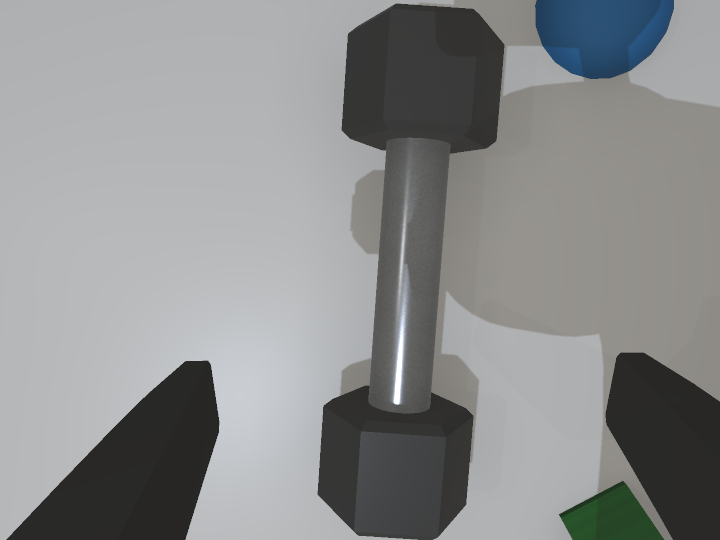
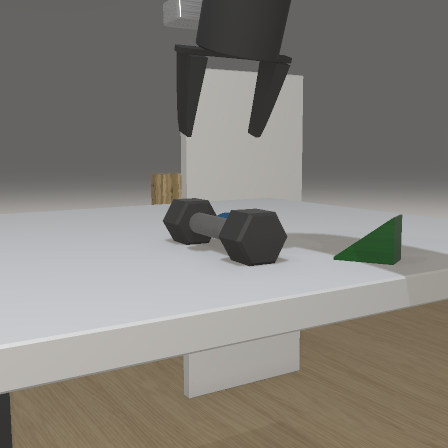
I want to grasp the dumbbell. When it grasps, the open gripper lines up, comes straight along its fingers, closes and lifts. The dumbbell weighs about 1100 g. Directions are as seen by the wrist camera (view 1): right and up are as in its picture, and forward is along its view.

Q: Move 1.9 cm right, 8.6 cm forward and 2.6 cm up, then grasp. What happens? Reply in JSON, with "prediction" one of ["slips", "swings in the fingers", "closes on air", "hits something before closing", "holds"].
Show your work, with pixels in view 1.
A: Open fingertips: [330, 267] and [555, 263]
Their height above the table: 3.8 cm
Way in: clear.
The fingers overlap it by 0.2 cm from their tips.
They meet a corner or a slope.
That's too steep for friction to hold.
Answer: {"prediction": "slips"}
